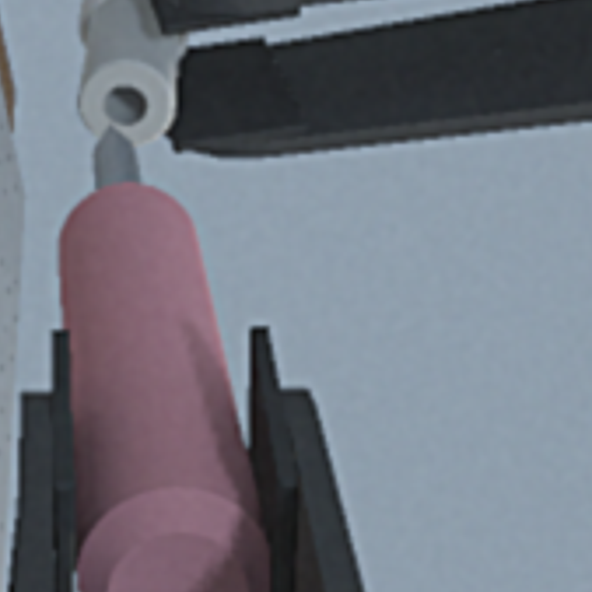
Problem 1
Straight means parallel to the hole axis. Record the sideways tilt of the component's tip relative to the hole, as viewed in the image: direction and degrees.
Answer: Left, 6.4°
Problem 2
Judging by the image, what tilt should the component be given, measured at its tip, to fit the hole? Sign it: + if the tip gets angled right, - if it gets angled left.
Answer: 6.4°
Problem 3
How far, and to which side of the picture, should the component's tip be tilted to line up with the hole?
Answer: 6.4° to the right
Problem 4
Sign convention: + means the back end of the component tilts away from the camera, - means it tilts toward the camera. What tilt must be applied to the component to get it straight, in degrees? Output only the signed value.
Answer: +6.2
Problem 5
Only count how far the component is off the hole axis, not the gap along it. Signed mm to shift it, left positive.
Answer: -1.4 mm
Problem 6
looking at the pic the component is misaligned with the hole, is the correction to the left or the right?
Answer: to the right
